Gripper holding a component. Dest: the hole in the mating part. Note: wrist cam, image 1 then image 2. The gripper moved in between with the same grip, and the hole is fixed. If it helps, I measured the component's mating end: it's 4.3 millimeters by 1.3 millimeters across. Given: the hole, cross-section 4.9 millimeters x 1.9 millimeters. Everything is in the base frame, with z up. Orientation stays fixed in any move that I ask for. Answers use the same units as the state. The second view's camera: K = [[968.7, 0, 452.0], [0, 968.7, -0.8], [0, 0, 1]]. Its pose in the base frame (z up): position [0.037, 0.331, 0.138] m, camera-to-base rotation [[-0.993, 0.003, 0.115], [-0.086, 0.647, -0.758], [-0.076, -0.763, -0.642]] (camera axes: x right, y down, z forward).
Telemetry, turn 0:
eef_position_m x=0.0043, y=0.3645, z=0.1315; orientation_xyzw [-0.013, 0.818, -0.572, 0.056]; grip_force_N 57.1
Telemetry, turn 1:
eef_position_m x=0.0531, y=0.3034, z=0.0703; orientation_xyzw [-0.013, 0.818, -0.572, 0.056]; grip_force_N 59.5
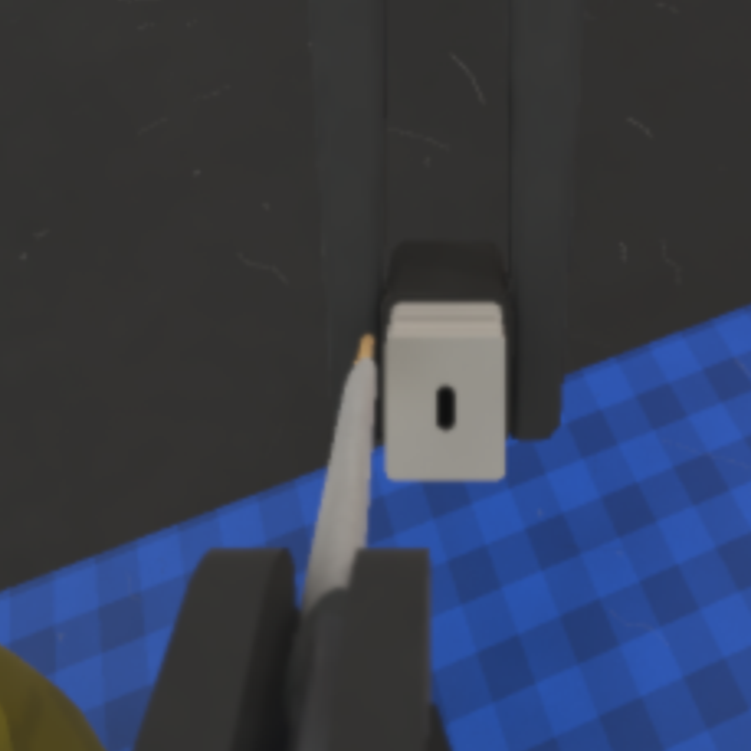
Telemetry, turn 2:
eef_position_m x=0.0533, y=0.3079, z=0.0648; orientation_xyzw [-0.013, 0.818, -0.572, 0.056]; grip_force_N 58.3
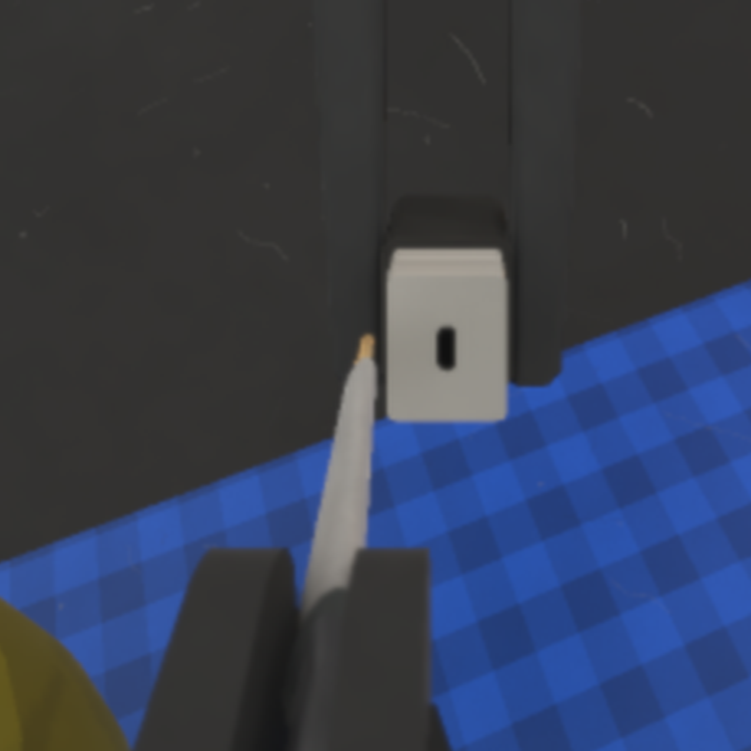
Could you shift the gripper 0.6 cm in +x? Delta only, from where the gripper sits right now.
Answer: x=0.0060, y=0.0000, z=0.0000

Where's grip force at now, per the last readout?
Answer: 58.3 N

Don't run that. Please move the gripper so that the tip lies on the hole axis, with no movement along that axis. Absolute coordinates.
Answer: x=0.0440, y=0.3074, z=0.0637

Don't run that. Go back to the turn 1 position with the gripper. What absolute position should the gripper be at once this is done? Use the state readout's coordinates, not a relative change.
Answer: x=0.0531, y=0.3034, z=0.0703
